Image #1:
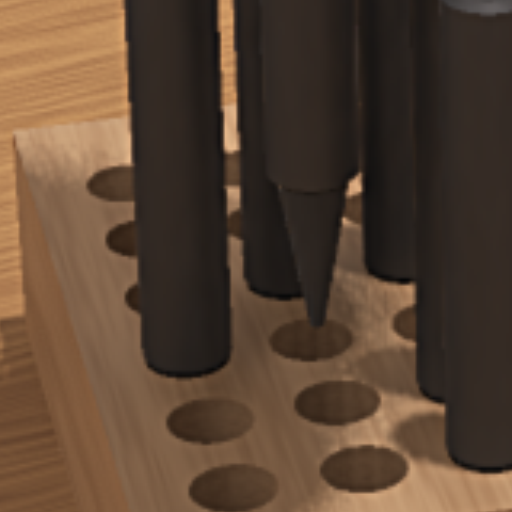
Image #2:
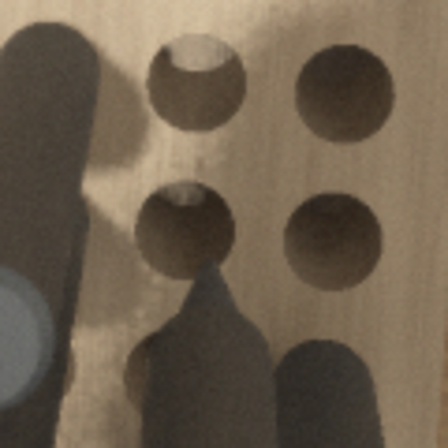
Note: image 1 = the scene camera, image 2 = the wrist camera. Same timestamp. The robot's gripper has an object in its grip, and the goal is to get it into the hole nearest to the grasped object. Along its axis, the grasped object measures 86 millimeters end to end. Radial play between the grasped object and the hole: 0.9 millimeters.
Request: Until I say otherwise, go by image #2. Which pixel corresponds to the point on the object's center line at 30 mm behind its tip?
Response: (209, 409)
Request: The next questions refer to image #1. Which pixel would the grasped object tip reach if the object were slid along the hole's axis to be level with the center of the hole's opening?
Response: (319, 411)
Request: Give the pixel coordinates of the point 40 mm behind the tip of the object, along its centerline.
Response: (309, 41)
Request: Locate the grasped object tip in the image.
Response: (317, 323)
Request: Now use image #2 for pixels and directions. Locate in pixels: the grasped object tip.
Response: (209, 268)
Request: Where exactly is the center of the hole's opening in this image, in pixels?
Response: (185, 230)
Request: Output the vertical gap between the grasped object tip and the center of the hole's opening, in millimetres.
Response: 12.9 mm
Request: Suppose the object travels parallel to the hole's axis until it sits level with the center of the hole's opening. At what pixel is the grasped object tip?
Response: (209, 218)
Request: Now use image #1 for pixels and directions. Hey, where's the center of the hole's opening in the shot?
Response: (337, 402)
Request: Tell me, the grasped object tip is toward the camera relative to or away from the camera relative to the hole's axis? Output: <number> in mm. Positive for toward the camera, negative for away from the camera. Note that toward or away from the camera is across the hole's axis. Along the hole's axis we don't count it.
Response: 1.9
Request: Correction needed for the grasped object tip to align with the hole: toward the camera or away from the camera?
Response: Away
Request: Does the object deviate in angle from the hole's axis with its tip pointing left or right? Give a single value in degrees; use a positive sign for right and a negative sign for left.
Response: 0
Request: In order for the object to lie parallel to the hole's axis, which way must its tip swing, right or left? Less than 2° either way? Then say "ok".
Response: ok
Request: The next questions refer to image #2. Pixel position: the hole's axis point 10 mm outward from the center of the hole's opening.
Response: (183, 268)
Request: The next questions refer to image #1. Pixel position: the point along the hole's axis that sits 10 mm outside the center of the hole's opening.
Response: (335, 335)
